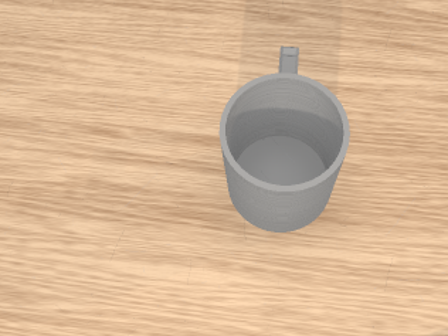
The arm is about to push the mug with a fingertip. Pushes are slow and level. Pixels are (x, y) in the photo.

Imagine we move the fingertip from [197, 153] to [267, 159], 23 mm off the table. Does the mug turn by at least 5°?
No
